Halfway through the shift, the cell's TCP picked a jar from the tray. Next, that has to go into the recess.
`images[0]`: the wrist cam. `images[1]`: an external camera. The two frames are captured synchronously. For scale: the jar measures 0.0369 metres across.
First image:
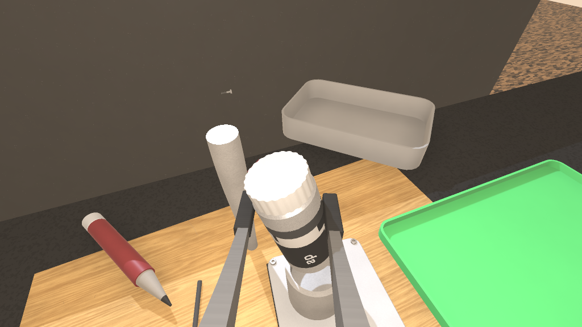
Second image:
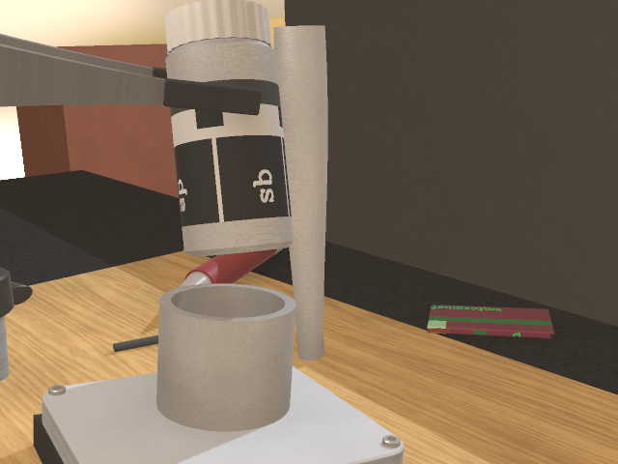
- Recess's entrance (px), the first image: (315, 266)
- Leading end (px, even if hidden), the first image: (310, 248)
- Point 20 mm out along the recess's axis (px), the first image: (315, 250)
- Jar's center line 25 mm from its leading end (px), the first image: (301, 230)
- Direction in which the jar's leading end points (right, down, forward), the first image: [0.28, 0.70, 0.66]
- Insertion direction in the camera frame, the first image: [0.06, 0.79, 0.60]
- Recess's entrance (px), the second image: (228, 300)
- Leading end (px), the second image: (239, 251)
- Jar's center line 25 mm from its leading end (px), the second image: (232, 178)
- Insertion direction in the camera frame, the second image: [-0.06, 0.98, 0.18]
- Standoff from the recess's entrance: 16 mm
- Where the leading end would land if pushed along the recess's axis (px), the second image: (237, 297)
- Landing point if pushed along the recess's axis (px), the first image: (310, 261)
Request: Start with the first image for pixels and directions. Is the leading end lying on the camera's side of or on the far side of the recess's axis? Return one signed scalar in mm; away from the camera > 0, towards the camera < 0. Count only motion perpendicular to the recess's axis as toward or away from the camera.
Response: 4
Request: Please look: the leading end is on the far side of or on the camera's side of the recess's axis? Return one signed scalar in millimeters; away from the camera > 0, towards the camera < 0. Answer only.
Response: 4
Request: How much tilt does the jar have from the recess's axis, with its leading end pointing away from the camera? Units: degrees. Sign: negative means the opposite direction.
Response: 6
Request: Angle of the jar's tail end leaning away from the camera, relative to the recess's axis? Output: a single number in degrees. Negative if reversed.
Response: -6
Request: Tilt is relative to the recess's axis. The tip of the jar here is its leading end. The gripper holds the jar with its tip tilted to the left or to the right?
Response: The tip is tilted to the right.
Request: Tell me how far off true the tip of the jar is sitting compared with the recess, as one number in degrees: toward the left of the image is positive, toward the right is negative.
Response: -12°
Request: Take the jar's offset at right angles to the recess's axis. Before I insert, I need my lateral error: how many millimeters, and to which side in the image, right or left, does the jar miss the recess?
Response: 3 mm, left
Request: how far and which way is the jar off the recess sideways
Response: 3 mm left
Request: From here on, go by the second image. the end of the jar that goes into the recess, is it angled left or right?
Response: right
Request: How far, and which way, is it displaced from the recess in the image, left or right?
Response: 3 mm right
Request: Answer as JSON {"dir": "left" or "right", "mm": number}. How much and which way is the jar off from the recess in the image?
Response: {"dir": "right", "mm": 3}
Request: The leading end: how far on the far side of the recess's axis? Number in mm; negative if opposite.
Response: 4
